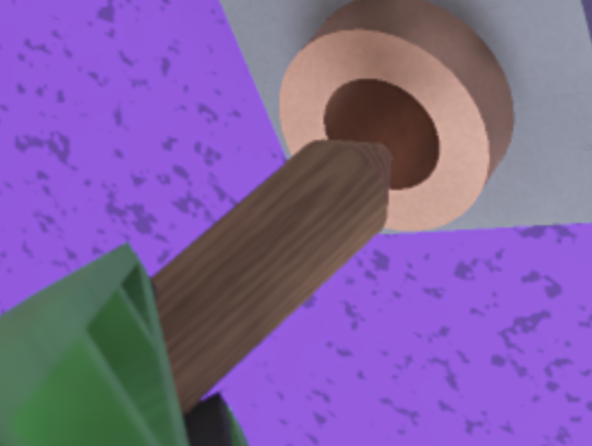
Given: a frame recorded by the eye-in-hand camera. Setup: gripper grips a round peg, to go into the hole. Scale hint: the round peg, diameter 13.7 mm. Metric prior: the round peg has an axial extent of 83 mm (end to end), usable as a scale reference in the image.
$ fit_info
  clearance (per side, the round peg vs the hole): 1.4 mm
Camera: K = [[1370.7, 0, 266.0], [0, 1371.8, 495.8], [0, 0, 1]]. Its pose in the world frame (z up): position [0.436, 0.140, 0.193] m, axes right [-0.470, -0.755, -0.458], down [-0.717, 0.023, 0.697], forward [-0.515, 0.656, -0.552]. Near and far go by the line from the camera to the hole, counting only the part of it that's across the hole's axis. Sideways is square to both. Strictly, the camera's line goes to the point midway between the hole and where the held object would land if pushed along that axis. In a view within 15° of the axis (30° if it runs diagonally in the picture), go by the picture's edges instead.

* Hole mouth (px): [381, 135]
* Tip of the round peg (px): [381, 154]
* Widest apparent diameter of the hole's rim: 128 px
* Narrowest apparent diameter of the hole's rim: 98 px
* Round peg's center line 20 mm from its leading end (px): [280, 244]
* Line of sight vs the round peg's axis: 50 degrees
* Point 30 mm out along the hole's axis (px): [275, 277]
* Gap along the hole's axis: 7.4 mm
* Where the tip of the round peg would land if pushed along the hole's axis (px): [405, 121]

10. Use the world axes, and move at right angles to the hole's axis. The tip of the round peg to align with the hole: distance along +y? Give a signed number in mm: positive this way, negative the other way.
4.5

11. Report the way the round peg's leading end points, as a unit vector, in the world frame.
[-0.07, -0.19, -0.98]

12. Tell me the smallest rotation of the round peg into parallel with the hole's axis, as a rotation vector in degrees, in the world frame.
[11, -4, 0]

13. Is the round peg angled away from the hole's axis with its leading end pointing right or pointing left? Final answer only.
Right

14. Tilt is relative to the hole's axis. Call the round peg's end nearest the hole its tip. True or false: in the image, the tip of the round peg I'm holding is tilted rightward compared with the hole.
True

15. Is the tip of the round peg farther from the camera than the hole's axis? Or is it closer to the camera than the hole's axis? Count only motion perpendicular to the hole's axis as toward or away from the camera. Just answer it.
Closer

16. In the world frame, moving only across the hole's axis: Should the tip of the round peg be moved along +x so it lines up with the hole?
No

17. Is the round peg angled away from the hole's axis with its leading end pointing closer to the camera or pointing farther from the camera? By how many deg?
7 degrees closer

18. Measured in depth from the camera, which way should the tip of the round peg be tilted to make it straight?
Away from the camera
